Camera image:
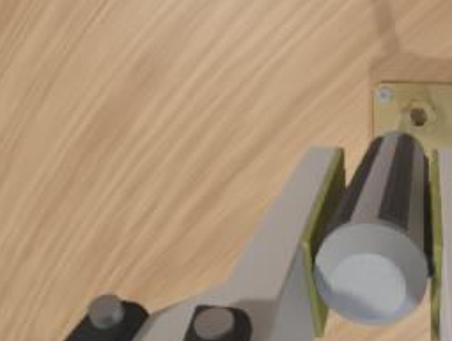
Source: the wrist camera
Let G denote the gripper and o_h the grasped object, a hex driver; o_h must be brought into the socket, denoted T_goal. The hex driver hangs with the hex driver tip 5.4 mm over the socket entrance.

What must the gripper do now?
Shift the hex driver 5 mm right and 1 mm up in the image. Then guide it straight in.
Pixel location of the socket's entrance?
(417, 117)
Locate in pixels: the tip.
(406, 120)
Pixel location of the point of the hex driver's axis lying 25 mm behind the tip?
(403, 131)
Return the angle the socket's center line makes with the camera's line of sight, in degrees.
8°
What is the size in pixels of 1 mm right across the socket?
2.3
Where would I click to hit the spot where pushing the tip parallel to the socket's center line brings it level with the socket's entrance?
(406, 118)
